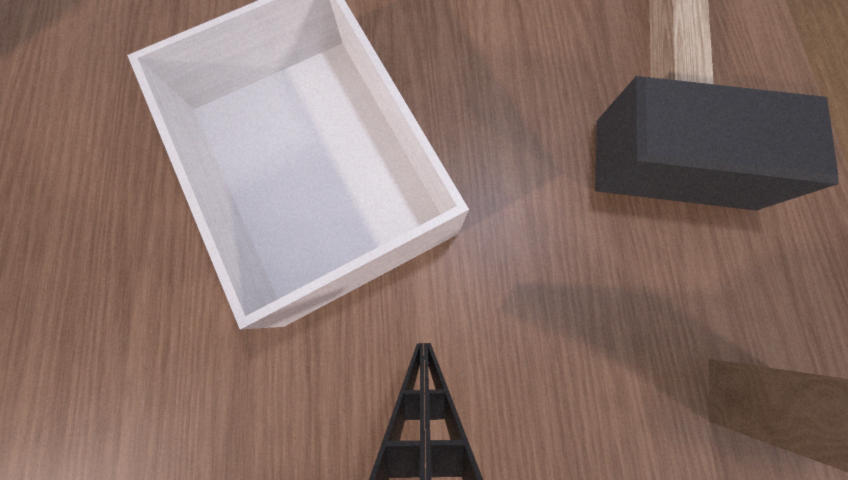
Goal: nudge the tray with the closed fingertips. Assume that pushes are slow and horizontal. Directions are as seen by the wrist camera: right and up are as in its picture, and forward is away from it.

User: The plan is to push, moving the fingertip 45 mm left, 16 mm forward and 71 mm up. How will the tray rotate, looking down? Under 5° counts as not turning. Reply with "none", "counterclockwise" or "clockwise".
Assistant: none

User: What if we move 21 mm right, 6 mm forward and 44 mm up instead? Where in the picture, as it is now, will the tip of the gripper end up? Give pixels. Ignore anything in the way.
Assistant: [470, 253]

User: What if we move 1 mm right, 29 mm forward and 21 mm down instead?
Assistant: [425, 373]
